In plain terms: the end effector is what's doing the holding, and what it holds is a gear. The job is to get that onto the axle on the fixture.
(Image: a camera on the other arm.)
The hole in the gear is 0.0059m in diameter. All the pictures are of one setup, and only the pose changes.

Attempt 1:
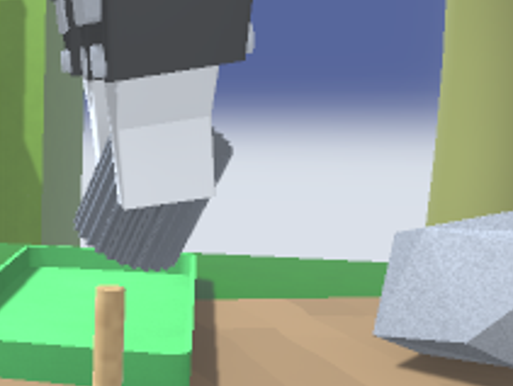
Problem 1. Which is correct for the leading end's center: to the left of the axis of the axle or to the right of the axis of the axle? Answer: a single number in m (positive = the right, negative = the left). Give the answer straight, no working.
+0.0024
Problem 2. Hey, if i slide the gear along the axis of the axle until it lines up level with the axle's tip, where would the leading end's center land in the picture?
(123, 286)

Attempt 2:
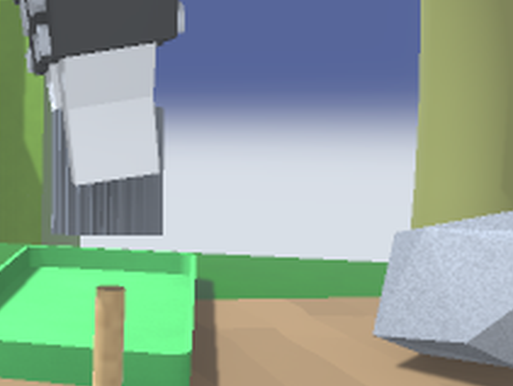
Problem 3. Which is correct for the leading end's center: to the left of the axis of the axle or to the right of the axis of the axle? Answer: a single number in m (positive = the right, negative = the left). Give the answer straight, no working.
-0.0012
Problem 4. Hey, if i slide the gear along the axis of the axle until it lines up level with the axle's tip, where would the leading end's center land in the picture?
(104, 285)

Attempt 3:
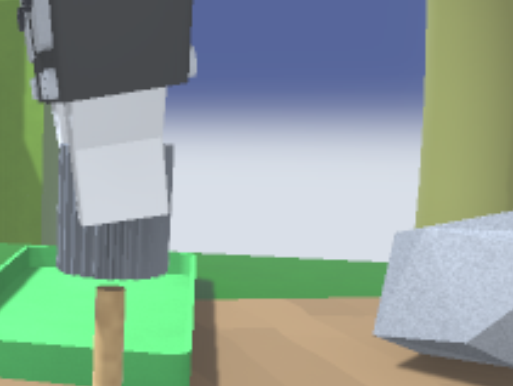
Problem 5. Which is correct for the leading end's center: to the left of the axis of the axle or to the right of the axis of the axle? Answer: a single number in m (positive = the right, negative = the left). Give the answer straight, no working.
0.0000
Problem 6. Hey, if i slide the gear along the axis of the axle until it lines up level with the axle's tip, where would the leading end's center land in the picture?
(110, 288)

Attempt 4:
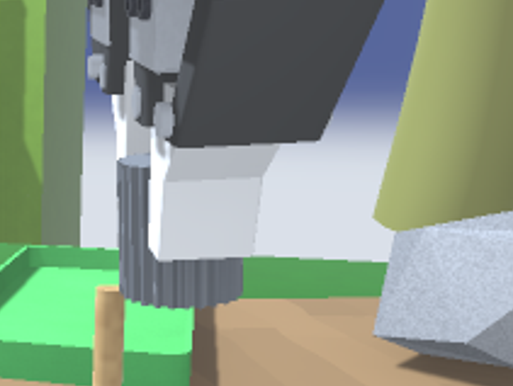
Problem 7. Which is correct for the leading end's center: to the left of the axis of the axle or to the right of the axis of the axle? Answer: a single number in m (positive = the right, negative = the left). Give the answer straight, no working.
+0.0123
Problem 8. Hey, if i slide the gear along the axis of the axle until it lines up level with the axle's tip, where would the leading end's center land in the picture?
(179, 303)

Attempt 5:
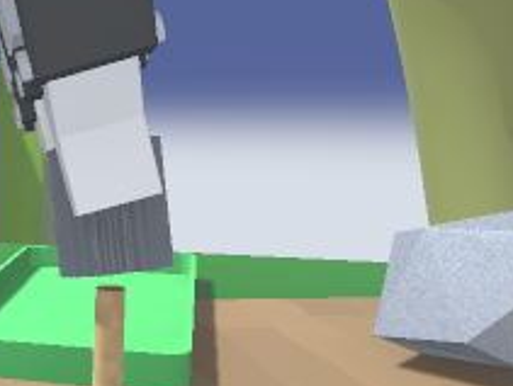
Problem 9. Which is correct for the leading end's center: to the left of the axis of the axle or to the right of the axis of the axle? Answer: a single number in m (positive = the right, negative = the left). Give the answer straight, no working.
+0.0009
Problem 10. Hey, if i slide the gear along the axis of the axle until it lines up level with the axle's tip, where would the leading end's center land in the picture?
(115, 292)

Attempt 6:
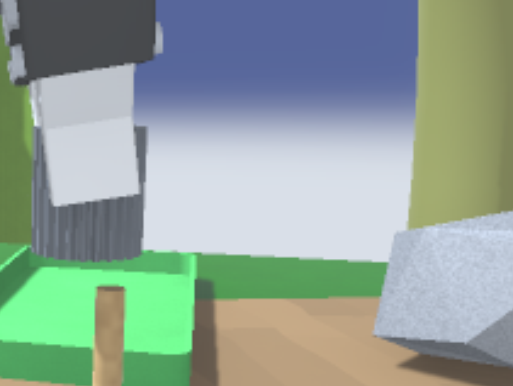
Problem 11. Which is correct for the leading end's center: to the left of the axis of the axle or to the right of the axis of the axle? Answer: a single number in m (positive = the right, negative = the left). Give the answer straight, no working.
-0.0048
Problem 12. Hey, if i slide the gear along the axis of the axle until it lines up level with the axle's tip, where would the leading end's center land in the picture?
(84, 287)

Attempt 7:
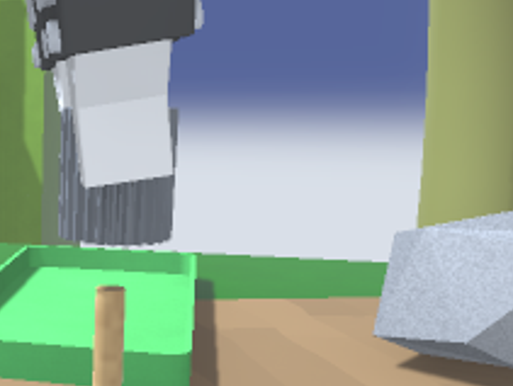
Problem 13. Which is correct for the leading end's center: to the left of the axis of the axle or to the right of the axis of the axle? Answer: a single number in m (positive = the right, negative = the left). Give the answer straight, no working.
+0.0002
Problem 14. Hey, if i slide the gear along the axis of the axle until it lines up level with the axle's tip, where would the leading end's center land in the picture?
(111, 289)

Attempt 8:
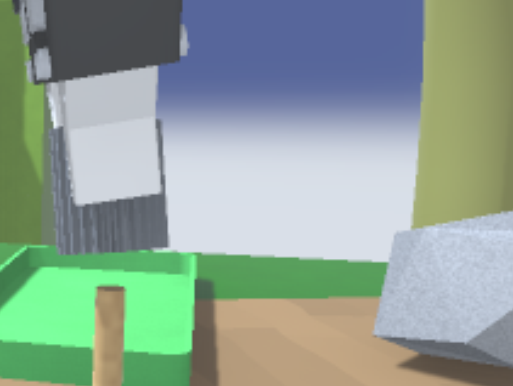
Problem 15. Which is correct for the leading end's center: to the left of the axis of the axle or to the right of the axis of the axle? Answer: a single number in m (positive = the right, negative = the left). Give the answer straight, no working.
0.0000
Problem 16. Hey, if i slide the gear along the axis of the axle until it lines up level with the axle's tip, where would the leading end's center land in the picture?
(110, 288)
